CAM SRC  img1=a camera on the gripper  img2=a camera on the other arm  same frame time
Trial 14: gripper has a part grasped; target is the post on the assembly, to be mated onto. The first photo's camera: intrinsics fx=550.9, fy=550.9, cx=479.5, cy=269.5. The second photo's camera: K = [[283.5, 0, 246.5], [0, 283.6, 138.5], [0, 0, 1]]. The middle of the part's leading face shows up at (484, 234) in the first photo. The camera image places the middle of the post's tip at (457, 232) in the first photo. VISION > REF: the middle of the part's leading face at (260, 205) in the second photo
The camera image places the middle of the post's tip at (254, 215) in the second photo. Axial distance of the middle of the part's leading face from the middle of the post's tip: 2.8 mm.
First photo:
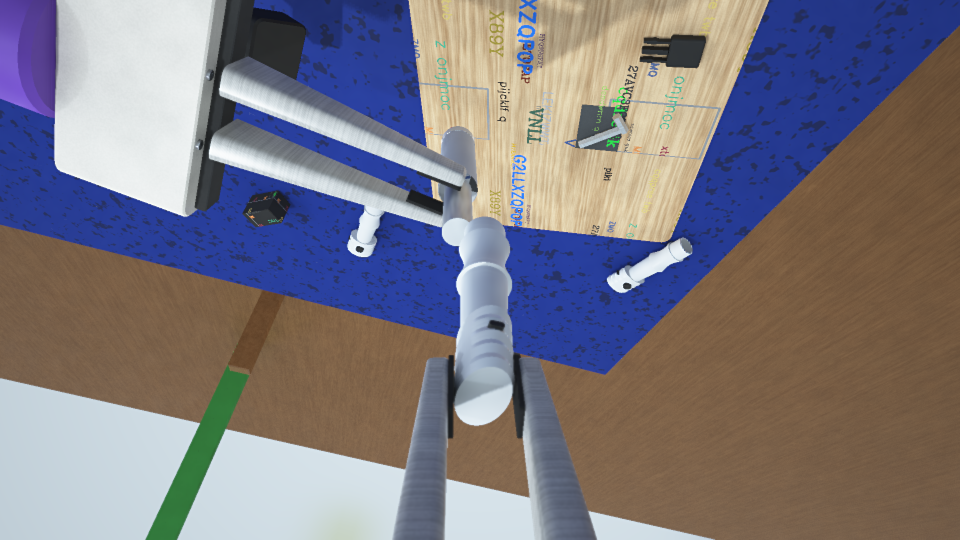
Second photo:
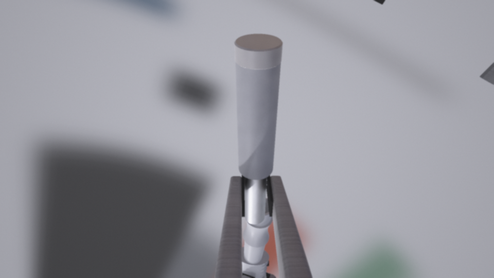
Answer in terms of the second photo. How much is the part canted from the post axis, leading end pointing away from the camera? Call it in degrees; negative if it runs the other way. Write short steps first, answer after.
Leading end at (260, 205)
50 mm back along its center line: (254, 243)
If it were straight, that would be at (259, 243)
The difference has a component of 1.1 px nearer to the camera
At about 1.06 px/mm, that's 1.1 / 1.06 = 1.0 mm
Its back end leans asin(1.0 / 50) = 1° that way, so its leading end points further from the camera
Answer: 1
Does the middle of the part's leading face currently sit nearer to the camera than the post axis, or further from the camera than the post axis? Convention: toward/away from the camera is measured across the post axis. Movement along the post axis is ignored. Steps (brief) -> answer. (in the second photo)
The second photo: leading end at (260, 205), post at (254, 215)
The first photo: leading end at (484, 234), post at (457, 232)
Let g be the gap along the axis, d the offset away from the second photo's camera, and s the offset to the right in the second photo
s ≈ 4.1 mm
In the second photo it looks -7.5 mm out along the axis: 0.6 g - 0.8 d + 0.01 s = -7.5
In the first photo it looks 12.2 mm across the axis (right is positive): 0.96 d + 0.29 s = 12.2
Solving: g = 2.7 mm, d = 11.5 mm
Answer: Further
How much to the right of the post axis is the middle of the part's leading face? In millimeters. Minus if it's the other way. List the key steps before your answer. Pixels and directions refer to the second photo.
Leading end at (260, 205), post at (254, 215)
Gap along the axis ≈ 2.8 mm
Pushed straight on, it lands at (260, 203)
Its miss has a component of 5.7 px to the right
Scale that way ≈ 1.37 px/mm
Offset = 5.7 / 1.37 = 4.2 mm
Answer: 4.2
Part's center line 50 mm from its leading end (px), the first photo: (484, 304)
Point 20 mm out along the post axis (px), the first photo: (457, 254)
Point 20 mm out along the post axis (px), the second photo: (254, 232)
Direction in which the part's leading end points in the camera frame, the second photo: [0.07, -0.79, -0.60]
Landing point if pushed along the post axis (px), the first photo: (484, 231)
